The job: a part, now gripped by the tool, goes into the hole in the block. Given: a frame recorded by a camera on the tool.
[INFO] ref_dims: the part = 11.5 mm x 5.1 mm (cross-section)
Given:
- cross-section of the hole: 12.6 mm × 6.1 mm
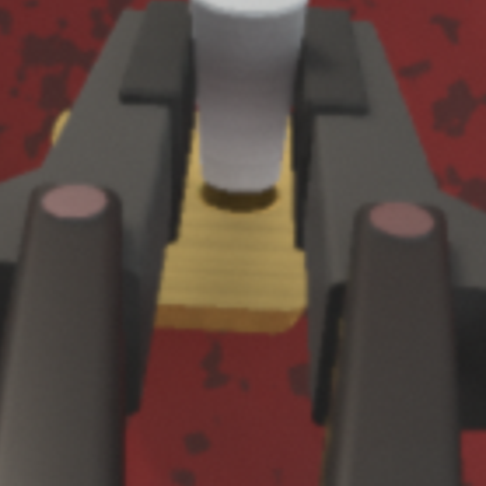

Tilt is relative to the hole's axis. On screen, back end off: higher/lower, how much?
Higher, 6.5°
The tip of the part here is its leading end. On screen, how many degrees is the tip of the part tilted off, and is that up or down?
6.5°, down
